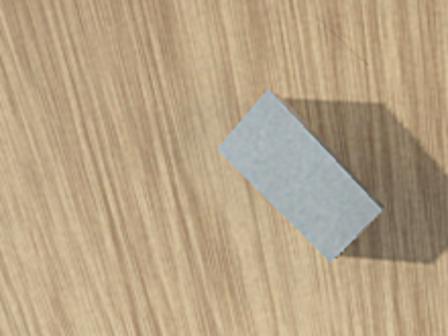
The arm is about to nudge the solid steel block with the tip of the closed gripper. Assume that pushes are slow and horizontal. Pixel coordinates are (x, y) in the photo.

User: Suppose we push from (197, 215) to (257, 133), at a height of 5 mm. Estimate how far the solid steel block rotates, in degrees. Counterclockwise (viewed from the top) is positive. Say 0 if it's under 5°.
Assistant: -33

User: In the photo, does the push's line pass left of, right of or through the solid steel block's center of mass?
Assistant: Left of it

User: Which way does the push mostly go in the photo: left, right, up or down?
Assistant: up
